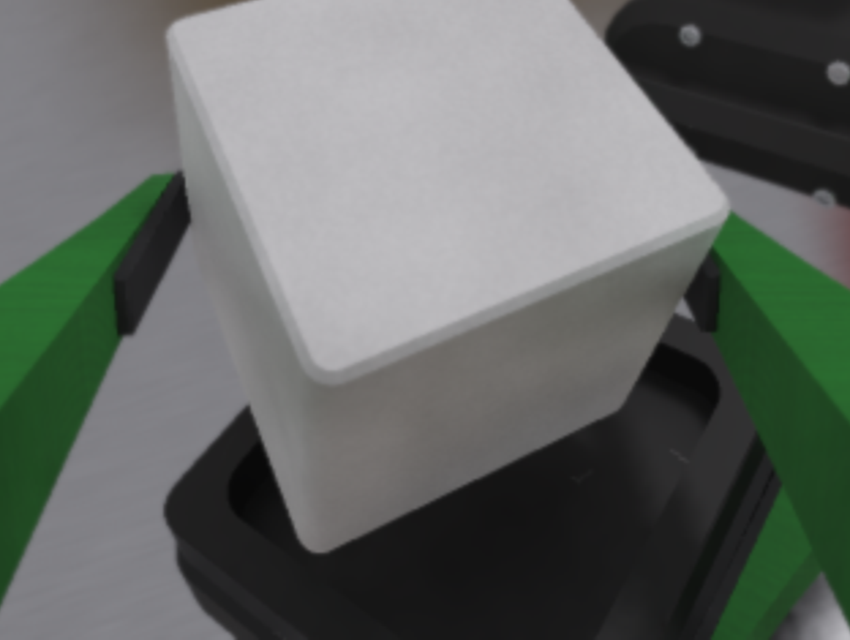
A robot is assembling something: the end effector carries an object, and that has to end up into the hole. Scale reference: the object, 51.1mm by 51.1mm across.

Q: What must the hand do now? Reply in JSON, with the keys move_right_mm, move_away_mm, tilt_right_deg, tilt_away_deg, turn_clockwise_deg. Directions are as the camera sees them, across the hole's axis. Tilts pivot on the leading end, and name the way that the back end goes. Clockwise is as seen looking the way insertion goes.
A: {"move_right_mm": 6.7, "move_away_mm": -11.9, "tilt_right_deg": -12, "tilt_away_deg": 14, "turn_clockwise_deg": -28}

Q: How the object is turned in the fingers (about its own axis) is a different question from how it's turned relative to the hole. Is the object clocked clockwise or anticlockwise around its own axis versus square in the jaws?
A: Anticlockwise

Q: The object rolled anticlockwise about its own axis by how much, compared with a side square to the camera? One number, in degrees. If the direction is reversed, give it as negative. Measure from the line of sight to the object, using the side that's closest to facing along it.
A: +34
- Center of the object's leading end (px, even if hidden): x=401, y=320
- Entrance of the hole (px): x=474, y=434
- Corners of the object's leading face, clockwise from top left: x=196, y=245, x=467, y=151, x=623, y=401, x=311, y=553
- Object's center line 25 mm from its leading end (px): x=416, y=231
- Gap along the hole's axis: 14.9 mm
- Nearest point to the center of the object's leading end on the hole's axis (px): x=460, y=372
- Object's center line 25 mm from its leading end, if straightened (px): x=371, y=203
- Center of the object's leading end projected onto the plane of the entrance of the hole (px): x=417, y=381
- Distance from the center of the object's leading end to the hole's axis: 13.6 mm
